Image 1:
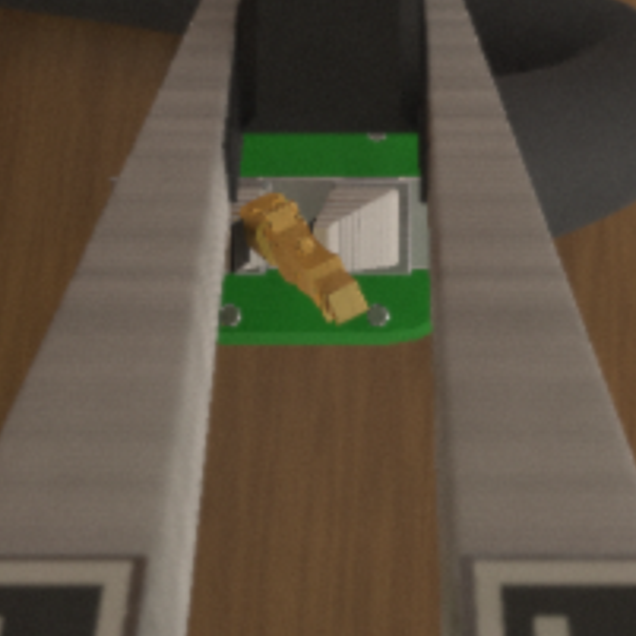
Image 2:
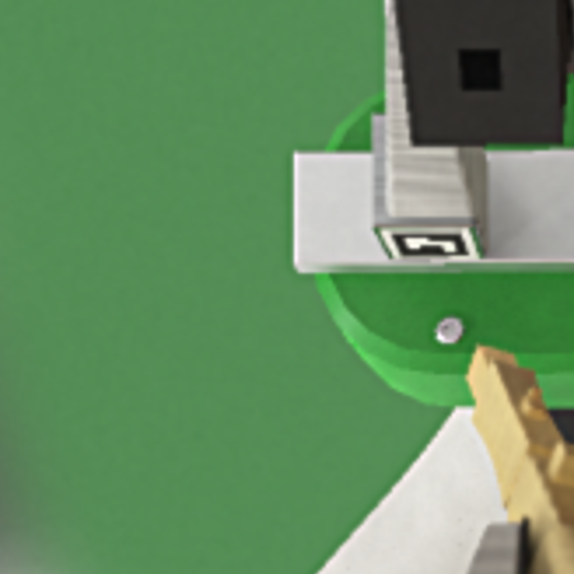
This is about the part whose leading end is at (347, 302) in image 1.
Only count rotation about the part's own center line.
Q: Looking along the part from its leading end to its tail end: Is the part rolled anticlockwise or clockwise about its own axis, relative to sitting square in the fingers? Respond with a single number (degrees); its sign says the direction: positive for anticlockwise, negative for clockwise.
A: 23
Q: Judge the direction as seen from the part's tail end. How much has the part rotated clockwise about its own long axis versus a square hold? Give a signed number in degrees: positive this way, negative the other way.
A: 23
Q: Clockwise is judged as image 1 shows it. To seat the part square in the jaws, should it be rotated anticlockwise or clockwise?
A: clockwise
